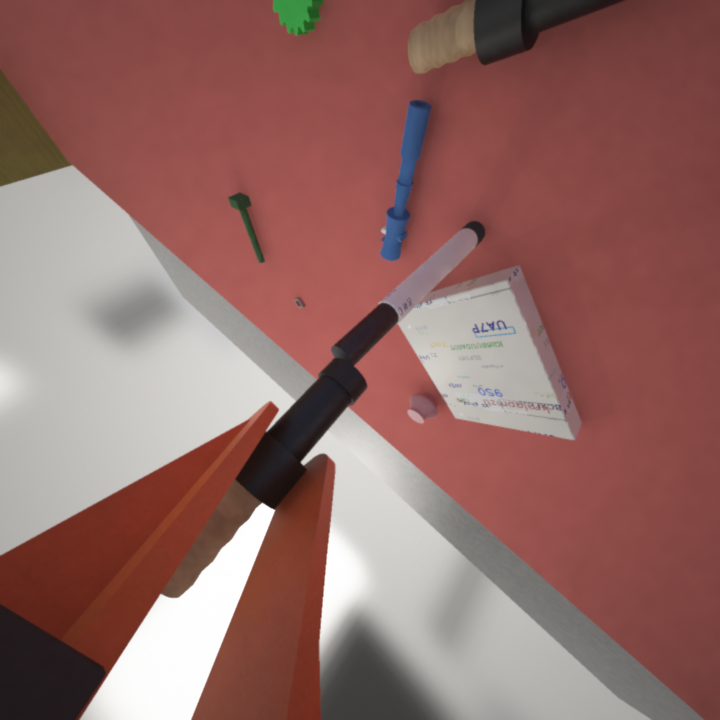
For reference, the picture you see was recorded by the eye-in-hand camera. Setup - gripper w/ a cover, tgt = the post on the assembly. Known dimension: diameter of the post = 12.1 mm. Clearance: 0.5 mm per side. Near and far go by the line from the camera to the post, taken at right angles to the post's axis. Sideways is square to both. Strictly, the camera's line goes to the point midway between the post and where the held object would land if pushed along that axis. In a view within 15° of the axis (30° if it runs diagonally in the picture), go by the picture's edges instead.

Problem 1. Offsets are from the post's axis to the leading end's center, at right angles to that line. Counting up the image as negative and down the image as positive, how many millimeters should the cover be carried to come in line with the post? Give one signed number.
-7 mm
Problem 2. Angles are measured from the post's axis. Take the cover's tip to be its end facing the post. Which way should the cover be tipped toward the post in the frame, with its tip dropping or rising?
dropping
